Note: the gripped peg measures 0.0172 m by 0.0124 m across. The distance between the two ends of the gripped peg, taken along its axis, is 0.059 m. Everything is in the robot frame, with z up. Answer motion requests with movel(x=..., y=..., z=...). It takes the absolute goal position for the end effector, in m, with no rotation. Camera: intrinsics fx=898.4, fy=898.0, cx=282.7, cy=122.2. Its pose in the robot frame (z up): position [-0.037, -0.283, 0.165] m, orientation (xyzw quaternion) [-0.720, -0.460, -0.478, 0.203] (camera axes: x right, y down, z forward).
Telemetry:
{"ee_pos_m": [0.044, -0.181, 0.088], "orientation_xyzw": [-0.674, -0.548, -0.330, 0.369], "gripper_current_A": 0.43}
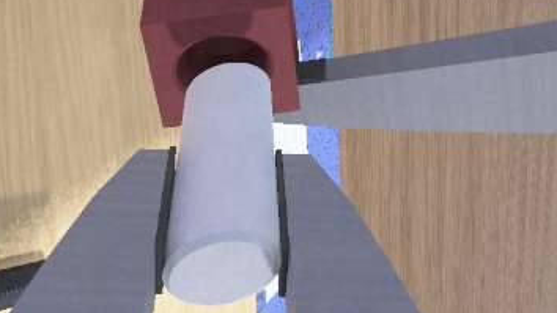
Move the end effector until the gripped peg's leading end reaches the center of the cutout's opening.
movel(x=0.044, y=-0.173, z=0.082)
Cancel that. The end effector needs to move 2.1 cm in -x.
movel(x=0.023, y=-0.181, z=0.088)
